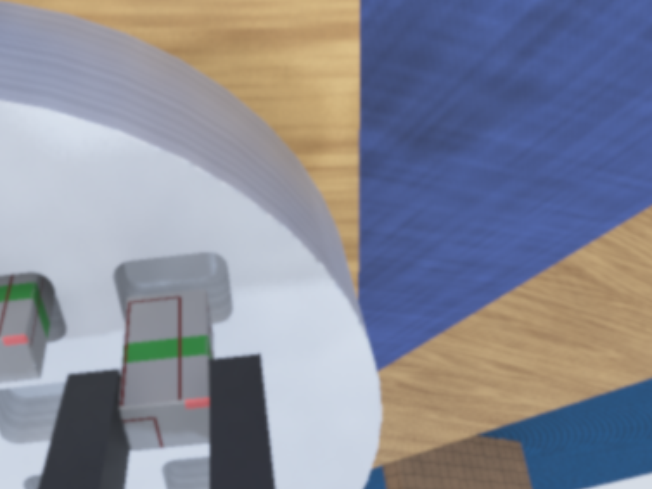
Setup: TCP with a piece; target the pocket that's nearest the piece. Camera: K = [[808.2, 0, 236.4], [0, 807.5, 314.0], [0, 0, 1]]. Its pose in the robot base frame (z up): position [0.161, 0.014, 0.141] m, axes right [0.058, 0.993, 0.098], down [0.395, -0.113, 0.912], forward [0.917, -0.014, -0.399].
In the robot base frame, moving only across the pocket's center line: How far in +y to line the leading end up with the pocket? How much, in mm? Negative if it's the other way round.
1.0

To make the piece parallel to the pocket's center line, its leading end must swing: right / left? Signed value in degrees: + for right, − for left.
-1

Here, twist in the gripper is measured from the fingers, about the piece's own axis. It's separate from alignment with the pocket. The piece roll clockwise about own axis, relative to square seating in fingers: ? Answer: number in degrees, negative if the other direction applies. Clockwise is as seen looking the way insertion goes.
0

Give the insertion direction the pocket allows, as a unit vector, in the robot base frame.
[0.43, 0.00, -0.90]

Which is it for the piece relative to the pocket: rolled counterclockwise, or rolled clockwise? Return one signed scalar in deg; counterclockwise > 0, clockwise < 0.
0

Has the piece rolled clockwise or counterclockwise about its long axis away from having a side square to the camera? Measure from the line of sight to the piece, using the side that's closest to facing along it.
Counterclockwise

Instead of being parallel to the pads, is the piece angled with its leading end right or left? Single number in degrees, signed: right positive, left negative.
0

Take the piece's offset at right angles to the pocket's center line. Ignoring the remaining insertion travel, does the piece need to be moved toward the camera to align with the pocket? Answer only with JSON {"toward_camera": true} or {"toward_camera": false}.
{"toward_camera": true}

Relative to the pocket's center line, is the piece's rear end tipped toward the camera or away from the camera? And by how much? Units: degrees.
0°

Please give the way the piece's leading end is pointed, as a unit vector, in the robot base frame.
[0.43, 0.01, -0.90]
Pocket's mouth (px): (174, 293)
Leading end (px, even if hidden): (170, 314)
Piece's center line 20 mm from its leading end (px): (169, 383)
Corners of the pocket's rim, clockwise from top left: (109, 263), (225, 249), (234, 321), (127, 333)
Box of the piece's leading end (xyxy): [128, 289, 211, 338]
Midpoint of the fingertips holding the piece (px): (169, 392)
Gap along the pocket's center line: 4.6 mm
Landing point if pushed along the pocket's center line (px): (170, 300)
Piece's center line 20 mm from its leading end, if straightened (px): (171, 383)
